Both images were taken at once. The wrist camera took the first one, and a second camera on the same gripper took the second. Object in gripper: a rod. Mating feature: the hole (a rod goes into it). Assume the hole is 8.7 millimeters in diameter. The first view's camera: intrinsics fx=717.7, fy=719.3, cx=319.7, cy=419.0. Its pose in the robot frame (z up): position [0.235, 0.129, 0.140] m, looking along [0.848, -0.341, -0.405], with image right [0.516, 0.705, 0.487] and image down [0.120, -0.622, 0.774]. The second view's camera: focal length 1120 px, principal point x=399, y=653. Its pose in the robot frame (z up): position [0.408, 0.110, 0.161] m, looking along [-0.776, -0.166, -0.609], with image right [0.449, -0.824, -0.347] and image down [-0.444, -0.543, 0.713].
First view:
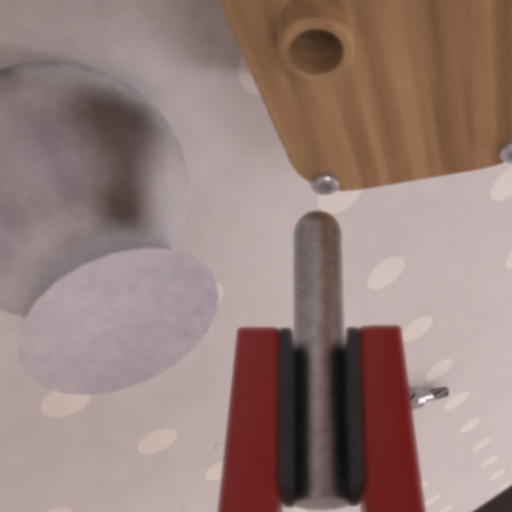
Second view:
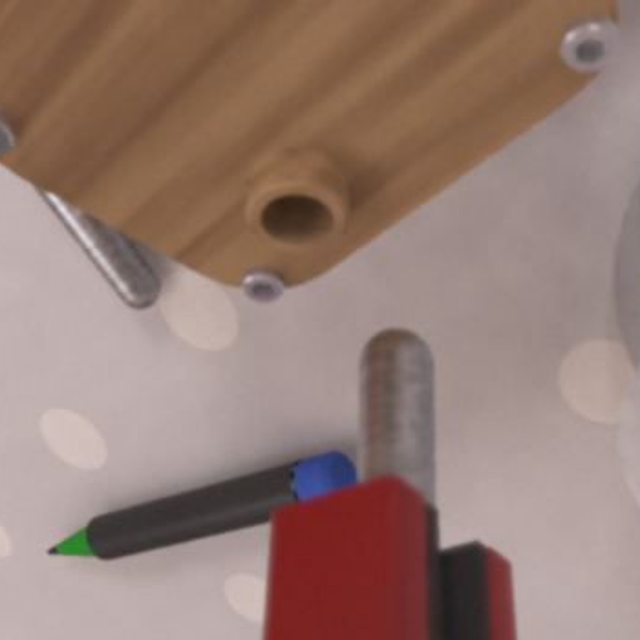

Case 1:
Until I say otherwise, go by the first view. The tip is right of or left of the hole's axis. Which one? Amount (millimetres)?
0.1 mm left
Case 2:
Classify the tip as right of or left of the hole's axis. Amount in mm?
0.1 mm left
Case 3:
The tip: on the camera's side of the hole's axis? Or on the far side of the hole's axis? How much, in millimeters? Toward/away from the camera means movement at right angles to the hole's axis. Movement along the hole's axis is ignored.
13.4 mm to the far side
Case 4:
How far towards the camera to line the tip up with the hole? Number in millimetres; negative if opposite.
+13.4
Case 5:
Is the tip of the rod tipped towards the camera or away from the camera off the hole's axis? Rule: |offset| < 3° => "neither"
neither
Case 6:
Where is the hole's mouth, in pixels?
x=316, y=52
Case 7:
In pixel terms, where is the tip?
x=317, y=215
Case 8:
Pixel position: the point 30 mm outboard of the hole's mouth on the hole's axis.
x=318, y=214
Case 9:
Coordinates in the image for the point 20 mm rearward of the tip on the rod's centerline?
x=318, y=324
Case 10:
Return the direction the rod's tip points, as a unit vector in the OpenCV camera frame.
[-0.01, -0.94, 0.34]
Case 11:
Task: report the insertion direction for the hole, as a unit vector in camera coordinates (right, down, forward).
[-0.01, -0.94, 0.34]
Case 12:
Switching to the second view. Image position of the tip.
x=396, y=335
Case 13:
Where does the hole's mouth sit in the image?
x=297, y=220
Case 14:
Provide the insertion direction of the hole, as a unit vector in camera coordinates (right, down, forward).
[-0.01, -0.95, 0.32]
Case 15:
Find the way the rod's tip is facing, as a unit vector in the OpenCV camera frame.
[0.00, -0.95, 0.33]
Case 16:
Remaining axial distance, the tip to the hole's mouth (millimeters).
20.6 mm
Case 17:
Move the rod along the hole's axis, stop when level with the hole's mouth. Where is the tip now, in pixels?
x=395, y=177
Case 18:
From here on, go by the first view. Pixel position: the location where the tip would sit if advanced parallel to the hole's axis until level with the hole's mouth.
x=316, y=115
